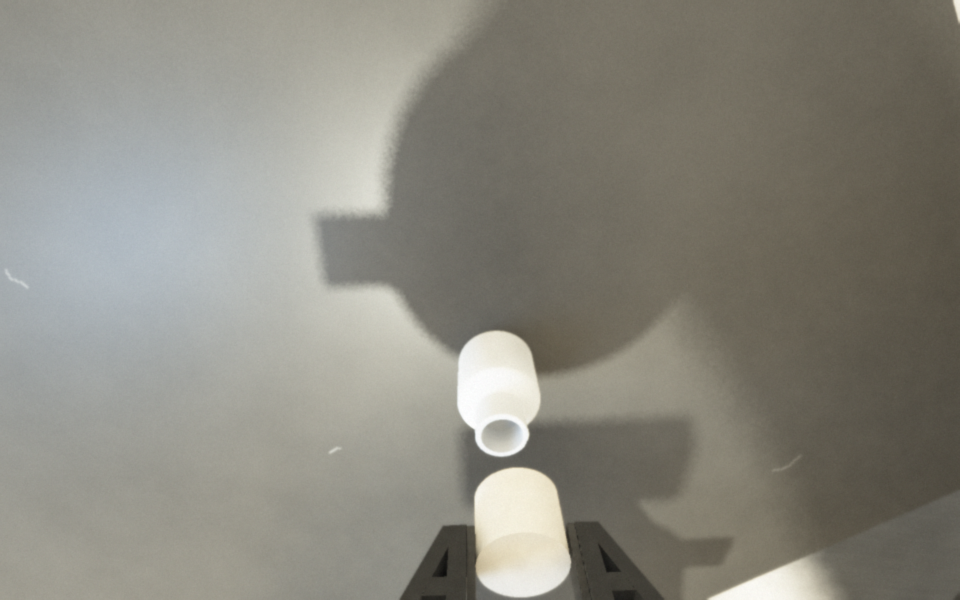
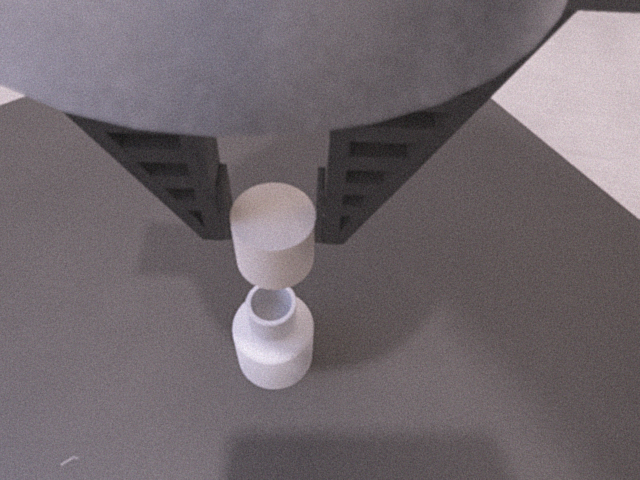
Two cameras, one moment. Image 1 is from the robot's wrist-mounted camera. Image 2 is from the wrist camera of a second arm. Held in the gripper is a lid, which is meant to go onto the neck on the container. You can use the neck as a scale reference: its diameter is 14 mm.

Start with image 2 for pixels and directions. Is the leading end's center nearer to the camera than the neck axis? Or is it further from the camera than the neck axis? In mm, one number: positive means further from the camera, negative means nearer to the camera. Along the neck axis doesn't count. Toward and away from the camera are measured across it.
1
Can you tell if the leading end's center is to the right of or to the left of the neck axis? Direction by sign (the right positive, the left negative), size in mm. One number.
2
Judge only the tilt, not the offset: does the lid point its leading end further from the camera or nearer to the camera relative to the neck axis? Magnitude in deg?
0 degrees
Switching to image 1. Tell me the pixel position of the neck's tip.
(502, 436)
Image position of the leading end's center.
(516, 498)
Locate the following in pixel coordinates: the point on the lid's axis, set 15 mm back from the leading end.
(522, 557)
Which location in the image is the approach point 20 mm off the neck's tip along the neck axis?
(507, 494)
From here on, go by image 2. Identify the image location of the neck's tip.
(271, 302)
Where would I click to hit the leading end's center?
(275, 257)
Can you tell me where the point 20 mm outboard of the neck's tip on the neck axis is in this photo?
(267, 263)
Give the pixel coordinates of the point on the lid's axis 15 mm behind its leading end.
(273, 220)
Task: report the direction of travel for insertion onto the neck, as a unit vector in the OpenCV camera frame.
[-0.03, 0.57, 0.82]
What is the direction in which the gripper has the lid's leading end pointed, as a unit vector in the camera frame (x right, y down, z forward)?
[-0.03, 0.57, 0.82]
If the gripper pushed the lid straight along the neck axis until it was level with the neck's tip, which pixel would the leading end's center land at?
(278, 299)
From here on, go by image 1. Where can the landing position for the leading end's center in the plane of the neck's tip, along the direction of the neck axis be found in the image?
(509, 433)
